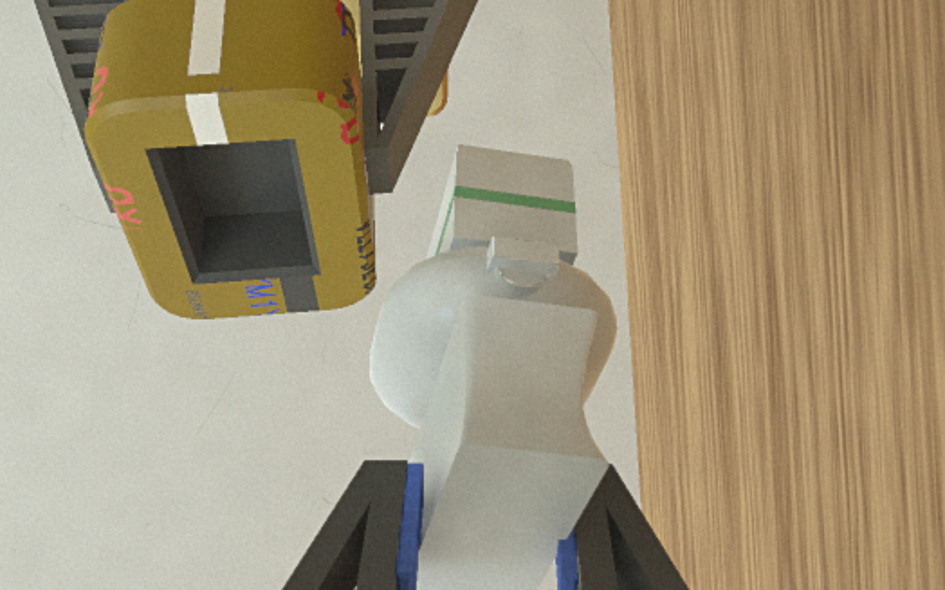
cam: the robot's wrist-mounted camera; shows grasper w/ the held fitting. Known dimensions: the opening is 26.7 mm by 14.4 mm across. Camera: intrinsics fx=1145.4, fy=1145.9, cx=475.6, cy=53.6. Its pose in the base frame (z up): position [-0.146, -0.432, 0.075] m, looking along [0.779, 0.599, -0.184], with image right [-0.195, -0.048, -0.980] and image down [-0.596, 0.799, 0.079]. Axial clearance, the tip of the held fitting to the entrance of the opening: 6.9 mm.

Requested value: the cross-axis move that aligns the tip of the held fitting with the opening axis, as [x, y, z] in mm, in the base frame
[4.3, 7.6, 28.5]
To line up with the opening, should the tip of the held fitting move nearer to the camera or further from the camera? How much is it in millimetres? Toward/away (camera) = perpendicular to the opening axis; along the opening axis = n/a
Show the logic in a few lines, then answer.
Tip at (491, 220), opening at (240, 217)
Gap along the axis ≈ 6.9 mm
Pushed straight in, it lands at (485, 170)
Its miss has a component of 37.3 px nearer to the camera
Scale that way ≈ 4.93 px/mm
Offset = 37.3 / 4.93 = 7.6 mm
So: Further, 7.6 mm
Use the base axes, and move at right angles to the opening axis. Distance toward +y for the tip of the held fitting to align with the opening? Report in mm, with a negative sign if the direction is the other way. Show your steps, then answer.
Move to the right ≈ -28.8 mm, along [-0.10, -0.01, -1.00]
Move further from the camera ≈ 7.6 mm, along [0.19, 0.98, -0.02]
y: -28.8 × -0.01 + 7.6 × 0.98 = 7.7 mm
So: 7.7
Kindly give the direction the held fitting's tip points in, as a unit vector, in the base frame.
[0.97, -0.11, -0.20]
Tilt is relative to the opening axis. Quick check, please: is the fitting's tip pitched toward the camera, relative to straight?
No
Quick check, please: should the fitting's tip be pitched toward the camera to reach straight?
Yes
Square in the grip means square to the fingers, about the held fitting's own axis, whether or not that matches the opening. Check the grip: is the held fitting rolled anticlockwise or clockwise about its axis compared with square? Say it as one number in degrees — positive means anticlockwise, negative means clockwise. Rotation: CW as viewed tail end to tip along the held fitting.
-11
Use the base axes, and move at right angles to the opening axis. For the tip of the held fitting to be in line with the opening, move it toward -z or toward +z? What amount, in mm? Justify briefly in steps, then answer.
Move to the right ≈ -28.8 mm, along [-0.10, -0.01, -1.00]
Move further from the camera ≈ 7.6 mm, along [0.19, 0.98, -0.02]
z: -28.8 × -1.0 + 7.6 × -0.02 = 28.6 mm
So: +z, 28.6 mm
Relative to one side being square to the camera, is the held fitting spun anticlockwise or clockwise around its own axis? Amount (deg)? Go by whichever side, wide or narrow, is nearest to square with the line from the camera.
Clockwise, 11°
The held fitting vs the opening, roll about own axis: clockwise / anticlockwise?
Clockwise
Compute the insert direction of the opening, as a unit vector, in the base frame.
[0.98, -0.19, -0.10]
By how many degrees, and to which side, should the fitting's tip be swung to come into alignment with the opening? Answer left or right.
6 degrees, left
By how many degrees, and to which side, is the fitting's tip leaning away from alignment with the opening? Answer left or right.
6 degrees, right
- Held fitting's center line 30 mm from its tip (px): (489, 475)
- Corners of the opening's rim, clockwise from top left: (155, 153), (287, 144), (313, 271), (199, 280)
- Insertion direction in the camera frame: [-0.09, -0.74, 0.66]
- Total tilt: 8°
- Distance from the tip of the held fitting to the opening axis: 29.8 mm
